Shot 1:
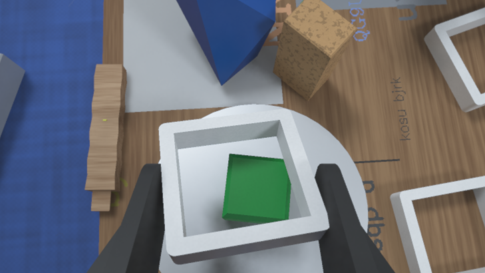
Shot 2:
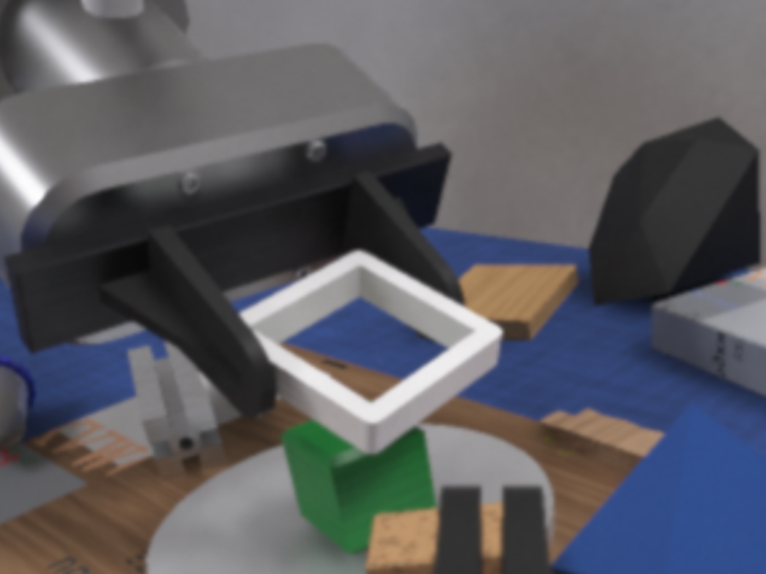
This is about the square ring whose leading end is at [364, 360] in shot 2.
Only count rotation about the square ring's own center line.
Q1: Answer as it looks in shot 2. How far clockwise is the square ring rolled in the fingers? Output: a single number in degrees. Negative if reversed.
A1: -10.6
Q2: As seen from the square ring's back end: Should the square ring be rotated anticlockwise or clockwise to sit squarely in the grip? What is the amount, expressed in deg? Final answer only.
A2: clockwise, 10.6 deg
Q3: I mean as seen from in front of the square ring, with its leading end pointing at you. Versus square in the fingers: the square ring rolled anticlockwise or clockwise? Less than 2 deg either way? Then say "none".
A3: clockwise
